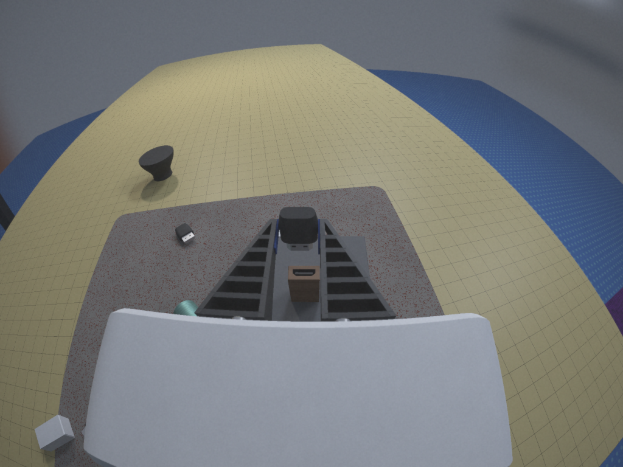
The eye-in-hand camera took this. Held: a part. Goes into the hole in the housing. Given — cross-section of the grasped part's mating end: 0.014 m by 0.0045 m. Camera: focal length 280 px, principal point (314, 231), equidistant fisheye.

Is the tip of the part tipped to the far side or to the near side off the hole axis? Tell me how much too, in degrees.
0°
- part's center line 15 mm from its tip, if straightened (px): (298, 230)
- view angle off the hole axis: 30°
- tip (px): (300, 247)
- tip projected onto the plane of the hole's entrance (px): (302, 275)
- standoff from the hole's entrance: 30.3 mm
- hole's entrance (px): (303, 272)
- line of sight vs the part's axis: 35°
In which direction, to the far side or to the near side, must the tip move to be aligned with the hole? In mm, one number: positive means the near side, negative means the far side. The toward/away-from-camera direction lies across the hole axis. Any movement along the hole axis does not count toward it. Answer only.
-1.9
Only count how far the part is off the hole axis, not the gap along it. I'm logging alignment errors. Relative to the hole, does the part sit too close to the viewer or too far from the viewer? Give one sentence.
It sits too close to the viewer.
